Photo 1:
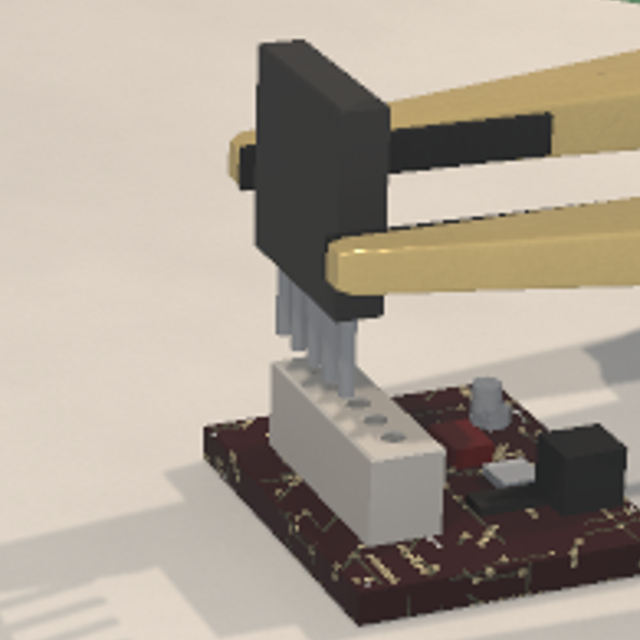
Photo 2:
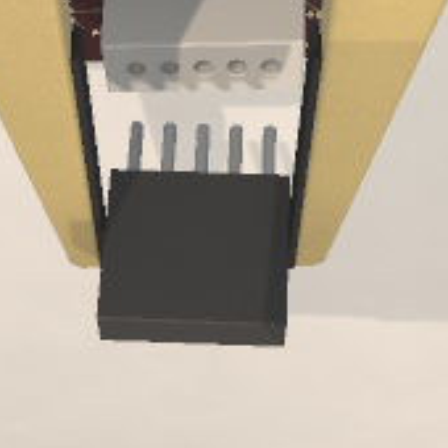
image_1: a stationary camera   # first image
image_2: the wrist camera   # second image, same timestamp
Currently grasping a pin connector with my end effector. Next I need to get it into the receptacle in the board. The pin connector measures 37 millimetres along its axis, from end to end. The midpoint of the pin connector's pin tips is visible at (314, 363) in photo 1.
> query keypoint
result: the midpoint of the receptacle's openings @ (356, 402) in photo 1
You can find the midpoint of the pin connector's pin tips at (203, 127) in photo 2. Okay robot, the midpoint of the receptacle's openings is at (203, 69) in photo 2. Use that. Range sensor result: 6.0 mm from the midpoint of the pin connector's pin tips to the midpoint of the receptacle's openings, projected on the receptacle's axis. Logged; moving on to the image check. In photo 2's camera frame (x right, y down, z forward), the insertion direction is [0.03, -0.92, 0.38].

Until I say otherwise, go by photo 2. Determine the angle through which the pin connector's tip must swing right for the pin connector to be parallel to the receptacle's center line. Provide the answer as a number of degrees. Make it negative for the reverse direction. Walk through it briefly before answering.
Tip at (203, 127)
30 mm back along its center line: (193, 293)
If it were straight, that would be at (199, 294)
The difference has a component of 5.7 px left
At about 6.99 px/mm, that's 5.7 / 6.99 = 0.8 mm
Its rear end leans asin(0.8 / 30) = 2° that way, so its tip points right
=> -2
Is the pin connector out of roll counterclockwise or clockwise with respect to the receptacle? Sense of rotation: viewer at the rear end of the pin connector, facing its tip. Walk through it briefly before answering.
Across its tip, its midline runs from (131, 125) to (275, 130)
Matched to the receptacle, that would run from (131, 127) to (276, 128)
So it's rolled about 2° clockwise
=> Clockwise
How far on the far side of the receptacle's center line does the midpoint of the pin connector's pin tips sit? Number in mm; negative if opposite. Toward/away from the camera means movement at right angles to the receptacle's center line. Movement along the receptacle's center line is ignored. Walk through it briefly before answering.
Photo 2: tip at (203, 127), receptacle at (203, 69)
Photo 1: tip at (314, 363), receptacle at (356, 402)
Let g be the gap along the axis, d the offset away from photo 2's camera, and s the offset to the right in photo 2
s ≈ 0.2 mm
In photo 2 it looks 8.4 mm out along the axis: 0.72 g + 0.7 d = 8.4
In photo 1 it looks 4.4 mm out along the axis: 0.91 g - 0.16 d - 0.39 s = 4.4
Solving: g = 6.0 mm, d = 5.9 mm
=> 5.9
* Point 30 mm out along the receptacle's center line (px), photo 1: (366, 172)
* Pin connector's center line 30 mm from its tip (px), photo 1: (321, 127)
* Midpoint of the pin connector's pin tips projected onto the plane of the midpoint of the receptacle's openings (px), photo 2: (204, 97)
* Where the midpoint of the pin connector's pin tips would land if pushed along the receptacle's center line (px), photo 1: (312, 409)
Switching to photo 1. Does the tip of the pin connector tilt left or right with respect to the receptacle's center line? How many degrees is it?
Right, 1°
